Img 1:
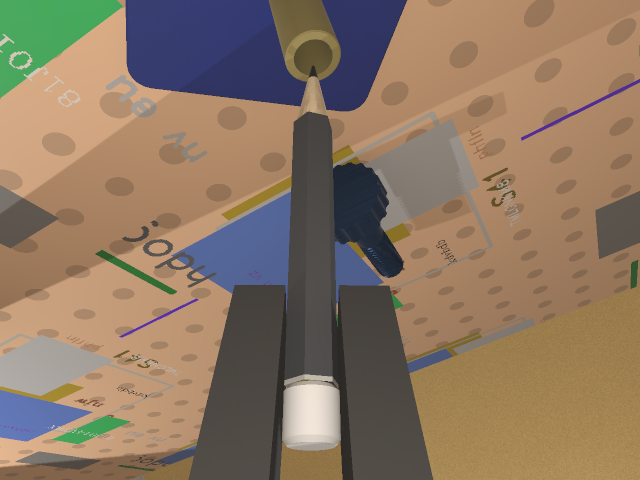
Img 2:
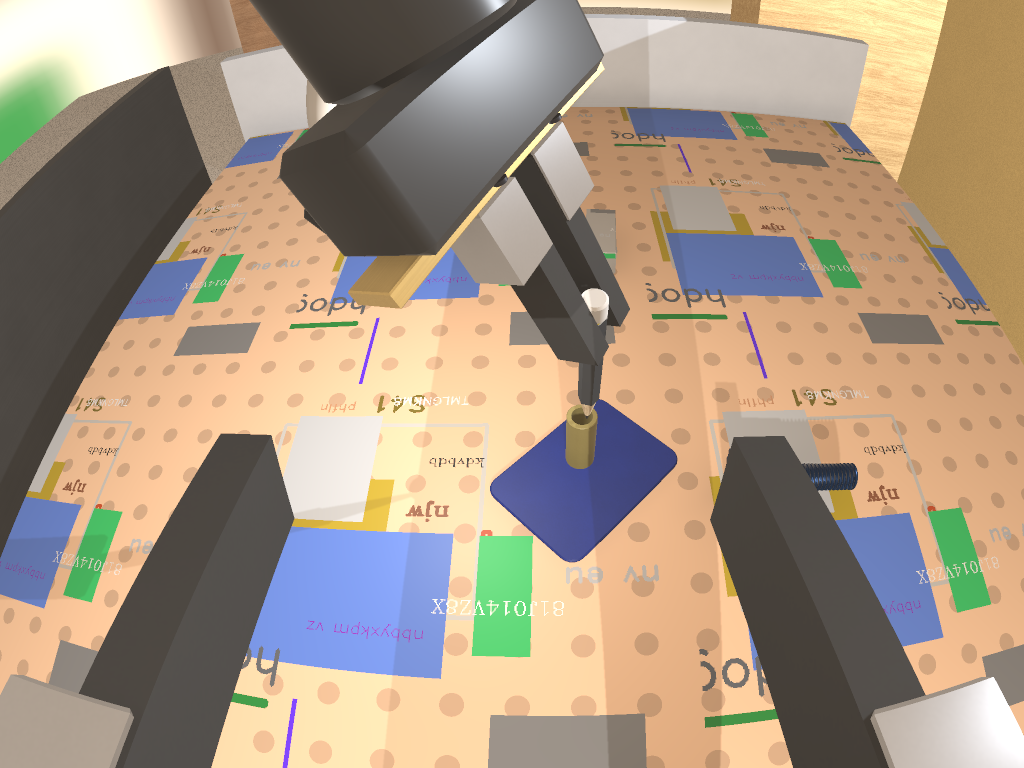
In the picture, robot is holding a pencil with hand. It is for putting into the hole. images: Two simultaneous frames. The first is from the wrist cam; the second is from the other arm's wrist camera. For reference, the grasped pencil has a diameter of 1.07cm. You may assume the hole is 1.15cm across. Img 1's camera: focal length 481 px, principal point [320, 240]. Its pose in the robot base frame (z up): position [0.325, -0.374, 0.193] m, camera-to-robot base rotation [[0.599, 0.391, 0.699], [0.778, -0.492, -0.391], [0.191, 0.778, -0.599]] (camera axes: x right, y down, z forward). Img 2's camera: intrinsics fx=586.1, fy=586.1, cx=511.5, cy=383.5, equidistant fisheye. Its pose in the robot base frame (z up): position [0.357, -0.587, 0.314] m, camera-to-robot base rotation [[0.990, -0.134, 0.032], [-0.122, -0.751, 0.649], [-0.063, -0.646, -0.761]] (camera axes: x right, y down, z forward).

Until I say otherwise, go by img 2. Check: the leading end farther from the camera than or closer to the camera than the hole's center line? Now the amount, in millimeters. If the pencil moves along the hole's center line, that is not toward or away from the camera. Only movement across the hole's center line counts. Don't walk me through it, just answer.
Closer, 1 mm

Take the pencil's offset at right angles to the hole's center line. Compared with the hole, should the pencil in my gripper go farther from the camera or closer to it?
It should go farther from the camera.

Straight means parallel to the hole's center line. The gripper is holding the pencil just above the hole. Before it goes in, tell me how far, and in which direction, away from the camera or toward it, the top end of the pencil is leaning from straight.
12 degrees, toward the camera

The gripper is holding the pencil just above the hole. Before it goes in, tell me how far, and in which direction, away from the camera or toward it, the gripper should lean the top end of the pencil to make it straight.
12 degrees, away from the camera

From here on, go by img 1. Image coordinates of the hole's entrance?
[313, 57]

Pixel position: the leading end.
[313, 67]

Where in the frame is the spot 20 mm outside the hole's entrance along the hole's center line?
[327, 99]

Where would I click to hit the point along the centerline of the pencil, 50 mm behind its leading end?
[312, 202]

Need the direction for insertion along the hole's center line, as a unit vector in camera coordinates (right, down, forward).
[-0.19, -0.78, 0.60]

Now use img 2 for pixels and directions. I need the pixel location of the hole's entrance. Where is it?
[582, 416]

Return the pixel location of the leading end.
[586, 418]

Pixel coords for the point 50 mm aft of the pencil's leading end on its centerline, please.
[590, 370]

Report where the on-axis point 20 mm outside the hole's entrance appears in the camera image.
[583, 392]

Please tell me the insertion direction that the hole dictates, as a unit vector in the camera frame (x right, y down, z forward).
[0.06, 0.65, 0.76]

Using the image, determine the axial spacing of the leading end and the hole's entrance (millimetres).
0 mm

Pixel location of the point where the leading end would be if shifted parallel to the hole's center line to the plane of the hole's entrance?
[586, 418]

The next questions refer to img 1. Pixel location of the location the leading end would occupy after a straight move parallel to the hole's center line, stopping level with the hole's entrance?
[313, 66]

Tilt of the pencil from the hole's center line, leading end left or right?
Right

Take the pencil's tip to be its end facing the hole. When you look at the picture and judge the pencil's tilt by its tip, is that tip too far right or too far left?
The tip is too far right.
